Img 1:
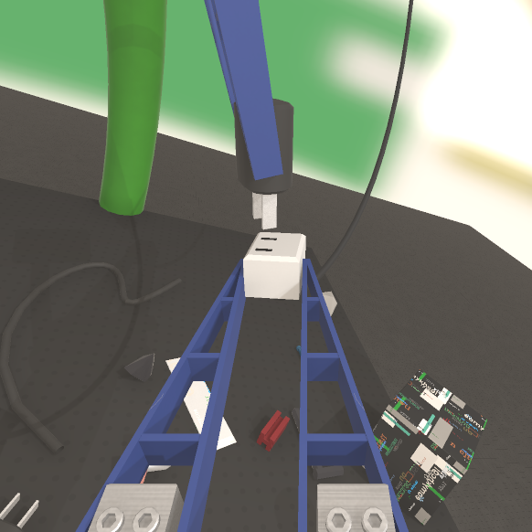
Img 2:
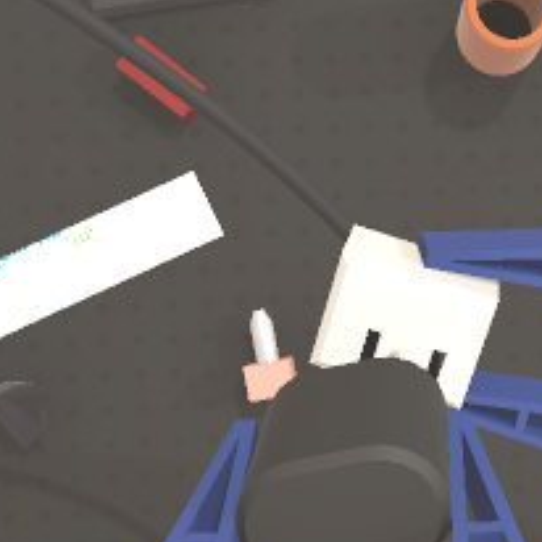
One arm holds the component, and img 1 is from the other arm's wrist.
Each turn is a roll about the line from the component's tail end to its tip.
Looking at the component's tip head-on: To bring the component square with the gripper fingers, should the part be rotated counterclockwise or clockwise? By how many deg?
Counterclockwise, 10 degrees

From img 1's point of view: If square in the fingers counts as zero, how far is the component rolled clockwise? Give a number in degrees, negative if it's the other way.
-10

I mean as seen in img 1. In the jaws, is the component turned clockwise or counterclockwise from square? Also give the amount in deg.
Counterclockwise, 10 degrees
